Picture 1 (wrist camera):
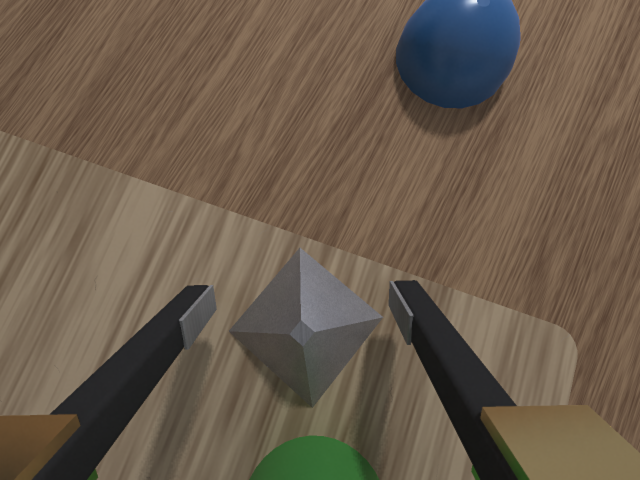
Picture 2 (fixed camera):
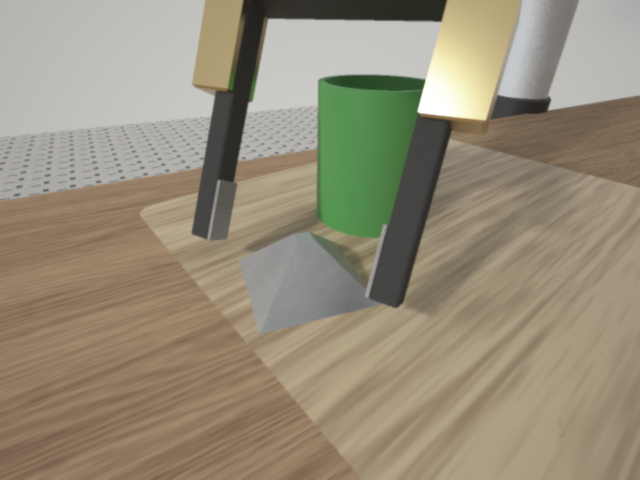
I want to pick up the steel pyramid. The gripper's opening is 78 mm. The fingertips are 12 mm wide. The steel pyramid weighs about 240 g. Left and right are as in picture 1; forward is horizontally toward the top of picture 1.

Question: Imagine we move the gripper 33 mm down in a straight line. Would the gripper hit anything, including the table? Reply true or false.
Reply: true
